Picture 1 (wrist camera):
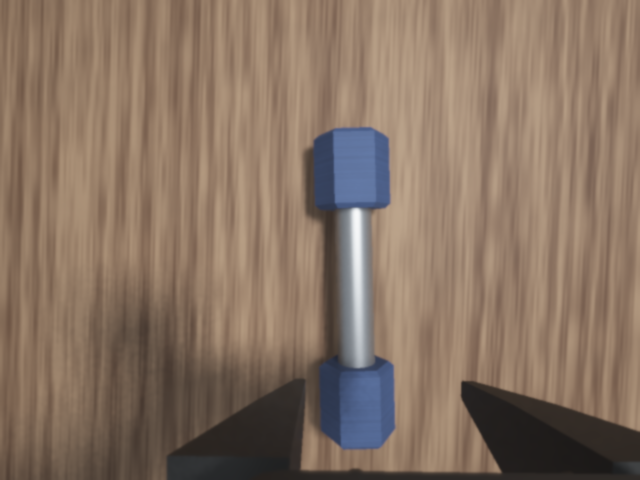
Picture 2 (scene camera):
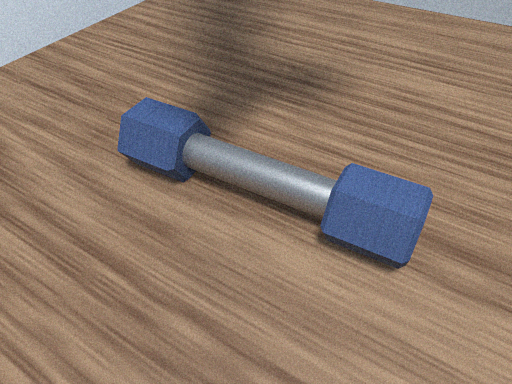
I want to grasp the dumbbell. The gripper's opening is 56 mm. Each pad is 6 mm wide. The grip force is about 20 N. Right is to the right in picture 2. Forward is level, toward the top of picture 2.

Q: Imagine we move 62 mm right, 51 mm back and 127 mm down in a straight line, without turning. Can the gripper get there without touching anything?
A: No
